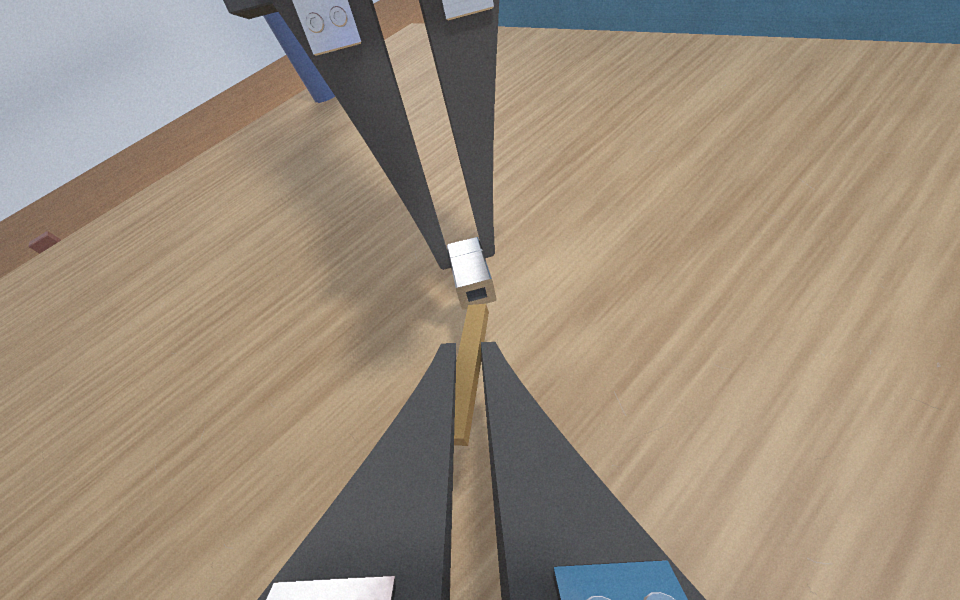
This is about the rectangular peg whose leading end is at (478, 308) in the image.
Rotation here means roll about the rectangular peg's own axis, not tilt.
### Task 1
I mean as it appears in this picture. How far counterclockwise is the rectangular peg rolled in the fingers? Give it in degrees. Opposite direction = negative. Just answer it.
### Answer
15
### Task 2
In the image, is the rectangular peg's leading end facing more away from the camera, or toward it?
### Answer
away
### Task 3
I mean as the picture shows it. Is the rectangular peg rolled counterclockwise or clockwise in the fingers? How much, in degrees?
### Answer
15° counterclockwise
